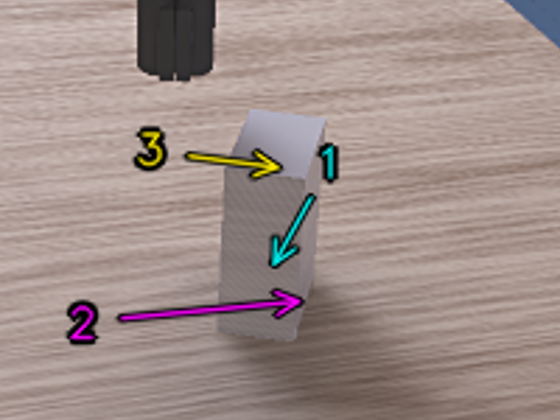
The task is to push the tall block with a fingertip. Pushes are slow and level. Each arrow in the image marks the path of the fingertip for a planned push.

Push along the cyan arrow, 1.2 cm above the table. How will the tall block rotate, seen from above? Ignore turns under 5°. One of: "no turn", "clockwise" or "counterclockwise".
no turn
